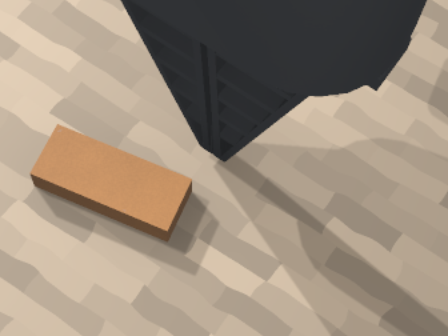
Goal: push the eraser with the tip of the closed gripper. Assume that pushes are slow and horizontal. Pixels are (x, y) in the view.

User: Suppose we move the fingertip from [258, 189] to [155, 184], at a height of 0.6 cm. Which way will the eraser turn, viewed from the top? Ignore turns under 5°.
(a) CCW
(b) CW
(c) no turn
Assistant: c
